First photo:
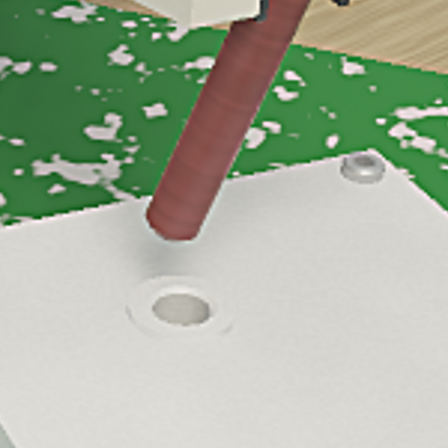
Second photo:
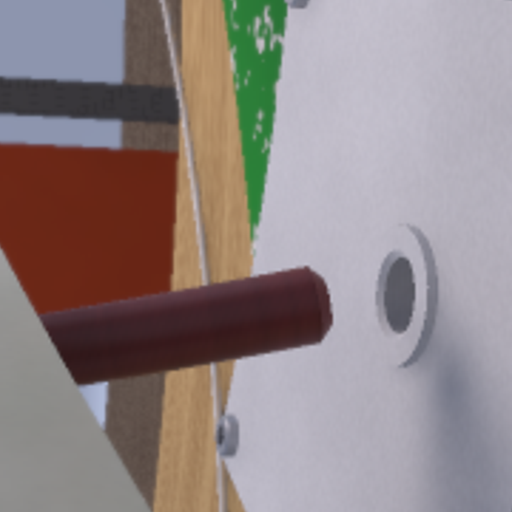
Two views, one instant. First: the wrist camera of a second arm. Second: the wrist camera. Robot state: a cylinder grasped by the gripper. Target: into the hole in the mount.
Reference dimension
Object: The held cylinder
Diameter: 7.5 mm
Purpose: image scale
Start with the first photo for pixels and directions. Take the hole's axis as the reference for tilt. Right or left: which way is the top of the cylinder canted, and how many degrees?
Right, 17 degrees
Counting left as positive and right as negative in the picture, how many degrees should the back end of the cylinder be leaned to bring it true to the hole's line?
17°
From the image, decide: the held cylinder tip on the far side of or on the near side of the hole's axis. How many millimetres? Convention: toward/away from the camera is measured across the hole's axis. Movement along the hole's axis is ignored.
Far side, 3.2 mm
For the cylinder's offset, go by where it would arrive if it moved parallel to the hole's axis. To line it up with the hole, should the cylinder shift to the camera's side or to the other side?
the camera's side
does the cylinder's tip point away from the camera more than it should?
no
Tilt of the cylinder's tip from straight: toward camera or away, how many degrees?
Toward, 3°
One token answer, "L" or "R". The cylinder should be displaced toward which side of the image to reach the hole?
R
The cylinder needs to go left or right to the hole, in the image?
Right
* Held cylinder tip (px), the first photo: (168, 231)
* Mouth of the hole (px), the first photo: (182, 305)
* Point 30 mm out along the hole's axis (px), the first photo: (203, 105)
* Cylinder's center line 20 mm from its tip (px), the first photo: (228, 102)
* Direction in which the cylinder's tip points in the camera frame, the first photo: [-0.31, 0.75, 0.59]
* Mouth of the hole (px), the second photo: (394, 295)
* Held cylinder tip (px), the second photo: (326, 302)
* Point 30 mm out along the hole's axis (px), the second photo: (110, 285)
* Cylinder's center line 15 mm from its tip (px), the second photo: (173, 330)
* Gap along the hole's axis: 9.5 mm
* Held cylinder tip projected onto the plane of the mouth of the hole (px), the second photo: (412, 304)
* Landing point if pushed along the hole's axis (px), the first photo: (162, 290)
